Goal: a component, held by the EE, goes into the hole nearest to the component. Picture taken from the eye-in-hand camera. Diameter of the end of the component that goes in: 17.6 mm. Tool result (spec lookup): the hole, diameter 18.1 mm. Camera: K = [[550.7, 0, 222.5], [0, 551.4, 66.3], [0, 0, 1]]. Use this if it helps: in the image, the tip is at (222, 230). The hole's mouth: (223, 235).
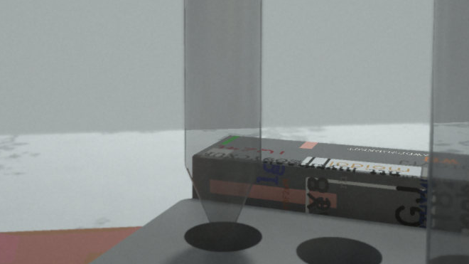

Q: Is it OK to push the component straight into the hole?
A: Yes. It's lined up and straight, so push it straight in.

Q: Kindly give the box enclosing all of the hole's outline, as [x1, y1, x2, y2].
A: [184, 221, 262, 251]

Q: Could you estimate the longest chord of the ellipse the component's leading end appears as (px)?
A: 19 px

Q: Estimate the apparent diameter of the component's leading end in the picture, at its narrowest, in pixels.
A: 7 px

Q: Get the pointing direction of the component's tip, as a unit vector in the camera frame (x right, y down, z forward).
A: [0.00, 1.00, 0.09]

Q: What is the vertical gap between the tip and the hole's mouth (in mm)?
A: 1 mm

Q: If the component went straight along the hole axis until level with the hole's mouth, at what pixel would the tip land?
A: (222, 235)
